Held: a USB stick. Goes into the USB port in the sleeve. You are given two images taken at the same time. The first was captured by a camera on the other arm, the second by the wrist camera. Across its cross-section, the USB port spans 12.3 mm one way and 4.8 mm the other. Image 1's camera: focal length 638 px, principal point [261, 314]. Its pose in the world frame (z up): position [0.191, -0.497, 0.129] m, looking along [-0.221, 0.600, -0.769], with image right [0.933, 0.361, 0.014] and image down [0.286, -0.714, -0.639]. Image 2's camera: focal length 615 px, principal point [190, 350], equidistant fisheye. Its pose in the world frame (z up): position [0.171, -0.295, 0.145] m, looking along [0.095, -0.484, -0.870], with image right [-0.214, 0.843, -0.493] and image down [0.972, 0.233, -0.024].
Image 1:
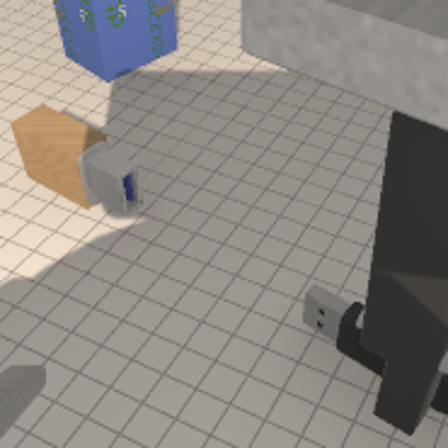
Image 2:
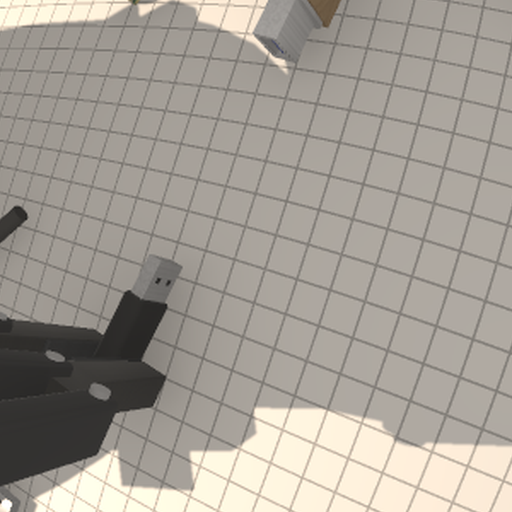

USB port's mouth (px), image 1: [130, 191]
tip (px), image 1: [308, 302]
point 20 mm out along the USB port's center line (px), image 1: [181, 217]
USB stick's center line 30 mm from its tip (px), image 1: [406, 361]
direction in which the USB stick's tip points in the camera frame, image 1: [-0.78, -0.48, 0.39]
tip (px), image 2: [166, 260]
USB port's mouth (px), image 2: [274, 48]
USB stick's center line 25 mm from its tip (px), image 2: [127, 337]
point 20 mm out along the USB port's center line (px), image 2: [244, 111]
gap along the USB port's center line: 66.4 mm
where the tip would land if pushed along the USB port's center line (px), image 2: [266, 48]
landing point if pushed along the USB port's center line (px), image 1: [123, 204]
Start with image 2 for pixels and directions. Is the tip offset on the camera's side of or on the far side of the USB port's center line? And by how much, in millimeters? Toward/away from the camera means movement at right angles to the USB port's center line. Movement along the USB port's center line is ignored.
far side, 4.1 mm
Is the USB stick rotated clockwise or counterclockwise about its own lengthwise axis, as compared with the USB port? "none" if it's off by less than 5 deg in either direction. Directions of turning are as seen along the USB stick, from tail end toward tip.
none
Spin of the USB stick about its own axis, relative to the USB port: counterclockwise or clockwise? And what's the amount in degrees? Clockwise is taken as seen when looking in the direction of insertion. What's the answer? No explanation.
0.0 deg
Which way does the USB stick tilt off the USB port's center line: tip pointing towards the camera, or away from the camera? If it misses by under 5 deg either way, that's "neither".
neither
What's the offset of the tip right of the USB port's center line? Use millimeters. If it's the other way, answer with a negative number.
-2.1
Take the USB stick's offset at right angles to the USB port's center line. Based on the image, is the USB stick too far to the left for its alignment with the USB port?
Yes
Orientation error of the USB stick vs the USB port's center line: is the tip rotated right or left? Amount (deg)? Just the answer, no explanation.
right, 2.6 deg
